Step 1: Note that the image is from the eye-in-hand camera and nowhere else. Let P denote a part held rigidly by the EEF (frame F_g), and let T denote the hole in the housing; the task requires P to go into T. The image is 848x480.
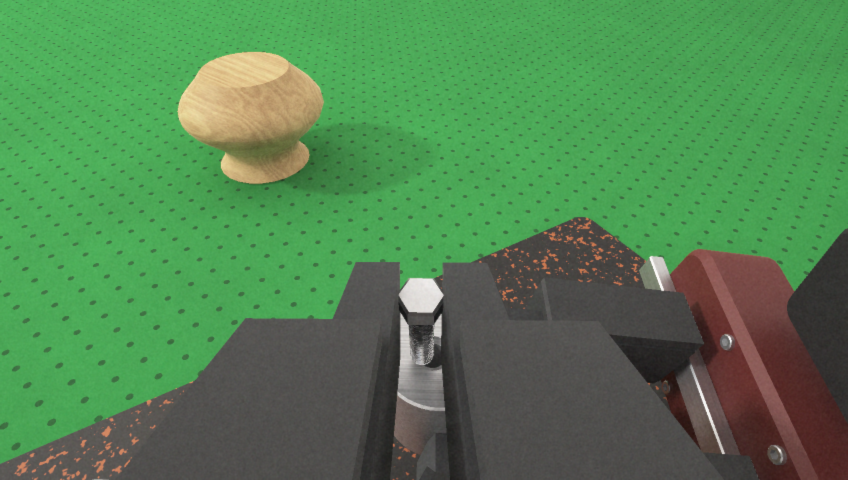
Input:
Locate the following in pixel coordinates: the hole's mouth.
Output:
(432, 352)

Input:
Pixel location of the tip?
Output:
(421, 354)

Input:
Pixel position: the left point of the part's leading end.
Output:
(410, 354)

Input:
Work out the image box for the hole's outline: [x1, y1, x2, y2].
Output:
[418, 340, 445, 365]

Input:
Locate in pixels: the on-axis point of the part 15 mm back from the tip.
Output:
(421, 326)

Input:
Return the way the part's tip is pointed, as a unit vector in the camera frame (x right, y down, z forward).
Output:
[0.02, 0.62, 0.78]

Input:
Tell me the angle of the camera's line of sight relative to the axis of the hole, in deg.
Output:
27.3

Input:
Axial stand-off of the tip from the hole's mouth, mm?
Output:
2.3 mm

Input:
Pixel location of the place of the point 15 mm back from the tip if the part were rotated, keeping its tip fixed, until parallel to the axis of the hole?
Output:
(422, 324)

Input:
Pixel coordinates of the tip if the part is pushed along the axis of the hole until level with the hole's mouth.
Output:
(421, 358)

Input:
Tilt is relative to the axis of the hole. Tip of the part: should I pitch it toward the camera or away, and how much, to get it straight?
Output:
Toward, 2.1°

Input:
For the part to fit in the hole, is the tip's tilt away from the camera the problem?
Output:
Yes

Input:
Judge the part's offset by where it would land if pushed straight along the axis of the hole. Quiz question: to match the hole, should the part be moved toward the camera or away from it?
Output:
Away from it

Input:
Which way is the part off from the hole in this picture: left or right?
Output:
left
